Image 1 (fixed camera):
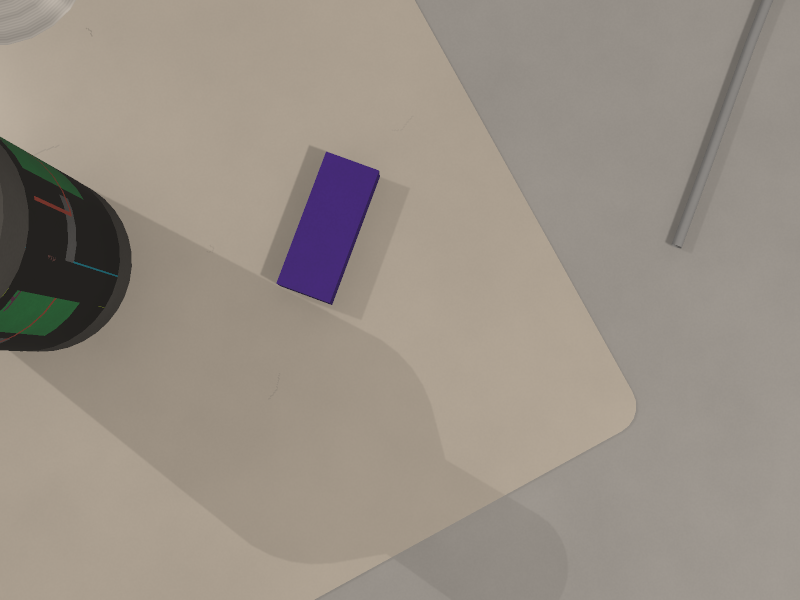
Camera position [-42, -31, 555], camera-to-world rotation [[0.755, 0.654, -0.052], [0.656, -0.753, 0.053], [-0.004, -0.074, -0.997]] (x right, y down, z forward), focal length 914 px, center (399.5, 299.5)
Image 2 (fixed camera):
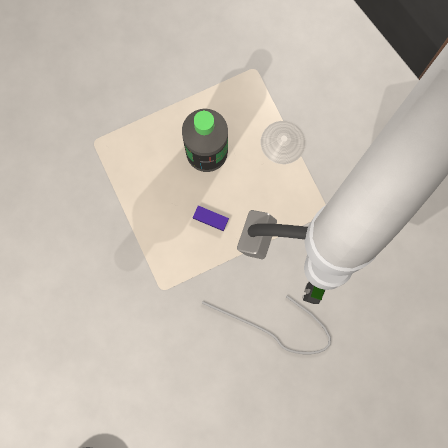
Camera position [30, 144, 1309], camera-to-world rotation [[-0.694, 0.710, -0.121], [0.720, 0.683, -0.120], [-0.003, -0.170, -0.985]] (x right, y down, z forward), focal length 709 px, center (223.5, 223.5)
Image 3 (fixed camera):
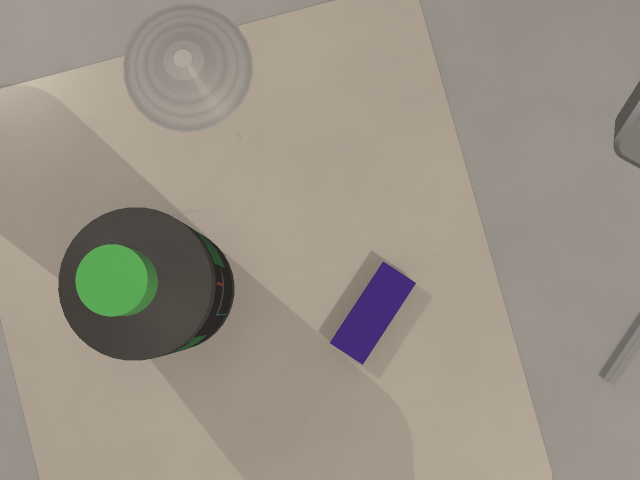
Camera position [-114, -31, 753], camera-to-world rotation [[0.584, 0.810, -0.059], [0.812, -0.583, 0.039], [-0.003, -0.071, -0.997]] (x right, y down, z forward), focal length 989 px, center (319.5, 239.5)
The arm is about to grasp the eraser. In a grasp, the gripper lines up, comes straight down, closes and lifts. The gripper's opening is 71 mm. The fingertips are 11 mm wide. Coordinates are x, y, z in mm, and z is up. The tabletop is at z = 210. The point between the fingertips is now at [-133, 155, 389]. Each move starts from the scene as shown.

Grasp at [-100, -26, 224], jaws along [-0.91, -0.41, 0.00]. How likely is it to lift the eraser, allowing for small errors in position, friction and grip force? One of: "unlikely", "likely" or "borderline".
unlikely

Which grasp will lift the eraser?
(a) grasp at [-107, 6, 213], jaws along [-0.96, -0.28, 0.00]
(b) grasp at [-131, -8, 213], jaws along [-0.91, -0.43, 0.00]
(a)
